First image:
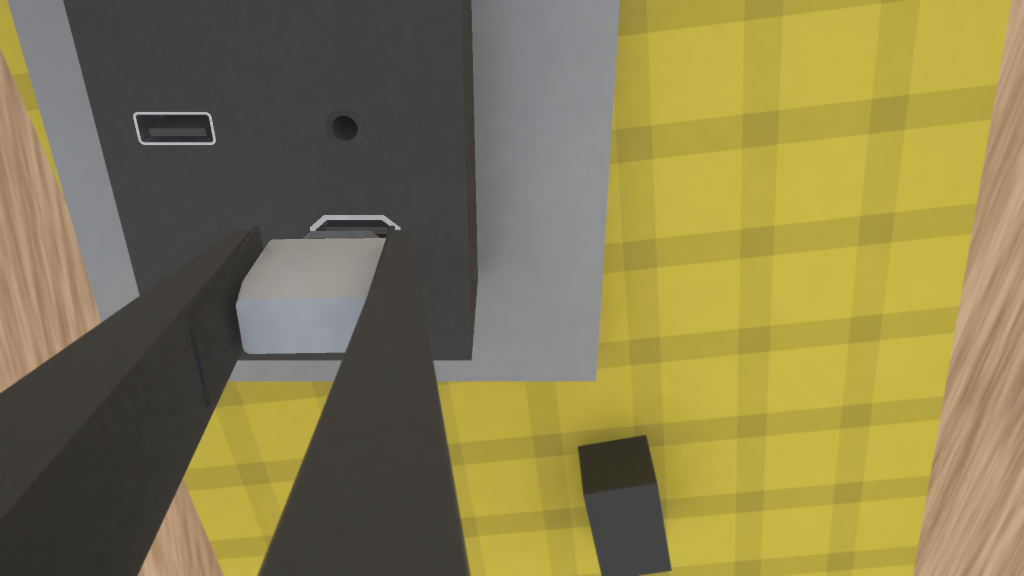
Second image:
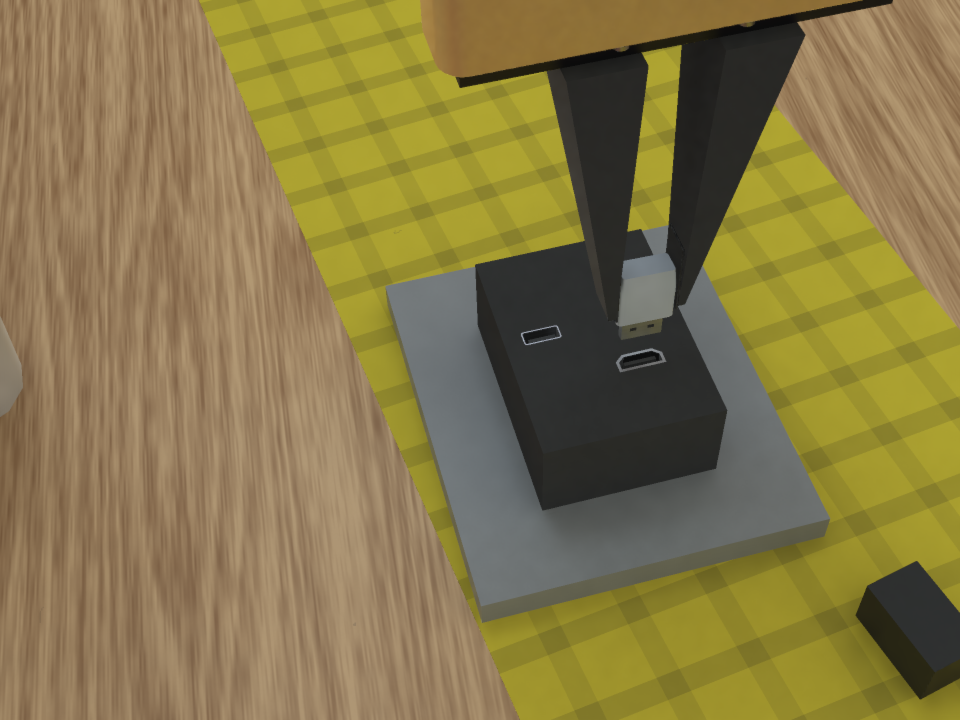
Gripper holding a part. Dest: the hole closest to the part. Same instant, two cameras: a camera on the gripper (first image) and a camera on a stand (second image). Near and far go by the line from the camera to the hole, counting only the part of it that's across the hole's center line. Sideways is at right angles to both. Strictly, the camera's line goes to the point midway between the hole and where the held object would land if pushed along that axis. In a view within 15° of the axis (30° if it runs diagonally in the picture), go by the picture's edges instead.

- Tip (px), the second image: (638,331)

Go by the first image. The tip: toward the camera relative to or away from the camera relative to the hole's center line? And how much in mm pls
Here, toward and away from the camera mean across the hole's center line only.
2.8 mm toward

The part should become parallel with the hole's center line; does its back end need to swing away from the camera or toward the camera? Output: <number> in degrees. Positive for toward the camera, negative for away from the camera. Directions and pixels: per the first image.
-4
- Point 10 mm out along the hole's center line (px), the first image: (345,256)
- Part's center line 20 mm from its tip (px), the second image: (643,288)
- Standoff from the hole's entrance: 11.0 mm
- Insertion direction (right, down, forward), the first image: [0.00, -0.48, 0.88]
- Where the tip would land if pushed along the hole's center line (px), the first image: (353,216)
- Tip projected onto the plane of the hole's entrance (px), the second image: (636,352)
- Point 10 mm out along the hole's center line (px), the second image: (641,340)

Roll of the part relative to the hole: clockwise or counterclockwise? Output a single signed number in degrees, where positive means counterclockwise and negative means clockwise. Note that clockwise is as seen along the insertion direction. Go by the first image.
0
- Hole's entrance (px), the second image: (639,359)
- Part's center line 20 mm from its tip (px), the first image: (319,293)
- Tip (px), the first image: (342,242)
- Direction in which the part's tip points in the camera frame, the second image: [0.01, 0.68, 0.73]
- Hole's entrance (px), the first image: (355,232)

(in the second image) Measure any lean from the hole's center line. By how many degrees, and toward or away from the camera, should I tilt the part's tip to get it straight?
4 degrees, away from the camera.

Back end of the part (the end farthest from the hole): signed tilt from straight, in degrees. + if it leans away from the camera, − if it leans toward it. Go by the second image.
4°
